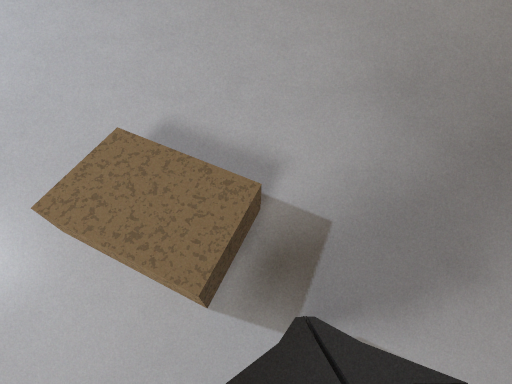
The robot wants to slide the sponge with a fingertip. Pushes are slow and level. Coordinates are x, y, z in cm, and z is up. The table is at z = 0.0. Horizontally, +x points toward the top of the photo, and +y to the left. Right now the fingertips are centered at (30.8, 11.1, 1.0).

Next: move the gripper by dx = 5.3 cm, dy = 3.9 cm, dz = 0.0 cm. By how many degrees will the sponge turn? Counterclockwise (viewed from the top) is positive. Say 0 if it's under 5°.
9

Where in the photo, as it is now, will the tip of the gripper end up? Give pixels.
(221, 219)

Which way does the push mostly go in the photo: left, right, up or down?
up

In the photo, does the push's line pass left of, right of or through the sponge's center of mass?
Right of it
